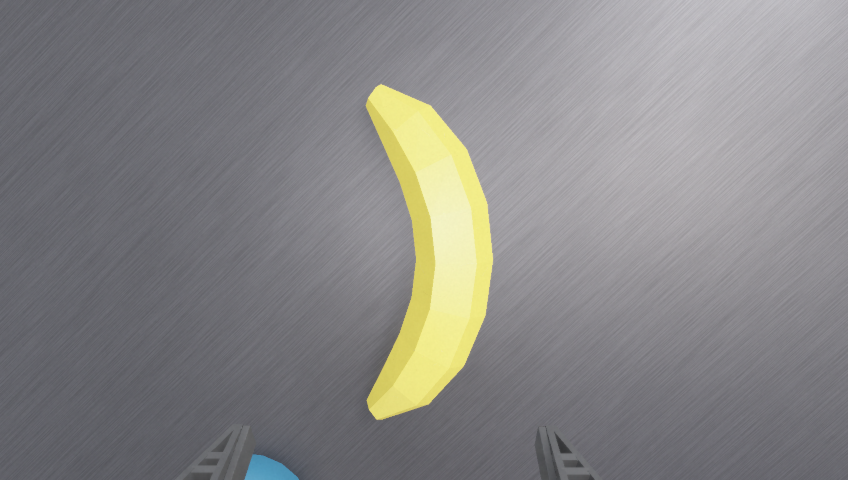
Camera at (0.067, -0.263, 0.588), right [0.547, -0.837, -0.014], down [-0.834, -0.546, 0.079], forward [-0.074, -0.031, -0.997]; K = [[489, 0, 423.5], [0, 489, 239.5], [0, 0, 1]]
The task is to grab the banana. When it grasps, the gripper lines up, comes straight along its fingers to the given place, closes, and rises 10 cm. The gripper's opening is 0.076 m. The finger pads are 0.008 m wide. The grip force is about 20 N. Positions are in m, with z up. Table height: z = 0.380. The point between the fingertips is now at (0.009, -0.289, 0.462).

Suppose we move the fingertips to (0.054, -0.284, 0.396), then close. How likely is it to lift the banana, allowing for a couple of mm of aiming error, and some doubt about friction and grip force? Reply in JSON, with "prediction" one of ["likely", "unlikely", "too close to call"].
{"prediction": "too close to call"}
